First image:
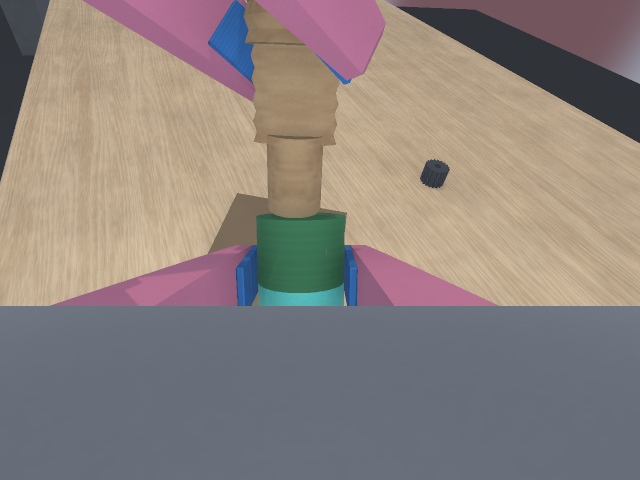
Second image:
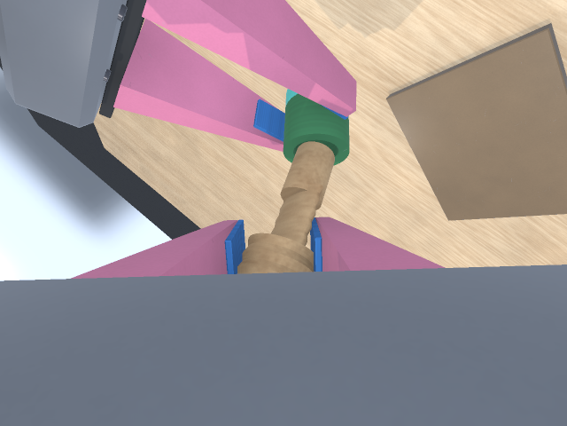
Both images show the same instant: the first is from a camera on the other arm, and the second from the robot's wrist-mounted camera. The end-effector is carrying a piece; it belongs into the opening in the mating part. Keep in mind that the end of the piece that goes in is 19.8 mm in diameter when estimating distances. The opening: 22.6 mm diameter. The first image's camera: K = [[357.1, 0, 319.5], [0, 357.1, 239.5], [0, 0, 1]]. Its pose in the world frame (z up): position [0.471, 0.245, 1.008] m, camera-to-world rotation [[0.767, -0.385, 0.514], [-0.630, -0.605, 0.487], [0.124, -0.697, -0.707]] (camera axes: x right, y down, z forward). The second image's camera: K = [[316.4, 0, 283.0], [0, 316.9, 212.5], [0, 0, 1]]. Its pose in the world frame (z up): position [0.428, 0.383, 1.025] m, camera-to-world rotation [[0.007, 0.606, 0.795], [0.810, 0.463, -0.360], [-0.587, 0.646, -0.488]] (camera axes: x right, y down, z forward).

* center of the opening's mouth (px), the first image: (300, 215)
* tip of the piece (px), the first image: (294, 208)
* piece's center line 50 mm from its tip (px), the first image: (295, 62)
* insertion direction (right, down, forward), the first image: [0.00, 0.99, 0.16]
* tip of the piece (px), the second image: (316, 154)
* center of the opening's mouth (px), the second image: (316, 152)
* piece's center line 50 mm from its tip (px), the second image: (286, 241)
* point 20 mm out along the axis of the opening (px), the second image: (315, 188)
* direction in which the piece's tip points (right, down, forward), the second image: [0.31, -0.84, 0.45]
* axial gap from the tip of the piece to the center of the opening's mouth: 2.9 mm
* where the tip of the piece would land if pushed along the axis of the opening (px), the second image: (316, 149)
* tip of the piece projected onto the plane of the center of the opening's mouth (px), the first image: (294, 216)
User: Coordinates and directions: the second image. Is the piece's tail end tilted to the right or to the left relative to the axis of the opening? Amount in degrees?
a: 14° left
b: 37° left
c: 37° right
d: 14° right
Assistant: a
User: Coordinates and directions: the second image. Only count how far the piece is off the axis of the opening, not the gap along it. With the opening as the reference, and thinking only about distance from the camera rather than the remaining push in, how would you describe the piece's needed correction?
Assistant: Further from the camera
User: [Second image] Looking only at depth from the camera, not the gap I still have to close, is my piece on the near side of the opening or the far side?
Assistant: It's on the near side.
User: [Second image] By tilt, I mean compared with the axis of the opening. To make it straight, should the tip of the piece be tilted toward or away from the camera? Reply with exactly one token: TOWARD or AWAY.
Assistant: TOWARD
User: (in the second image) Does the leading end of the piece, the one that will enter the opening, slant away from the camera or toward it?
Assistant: away
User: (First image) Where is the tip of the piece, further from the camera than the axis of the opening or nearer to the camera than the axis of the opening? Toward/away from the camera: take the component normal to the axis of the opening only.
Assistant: nearer
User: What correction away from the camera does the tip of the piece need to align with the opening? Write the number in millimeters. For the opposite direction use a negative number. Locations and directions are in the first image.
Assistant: 1.7
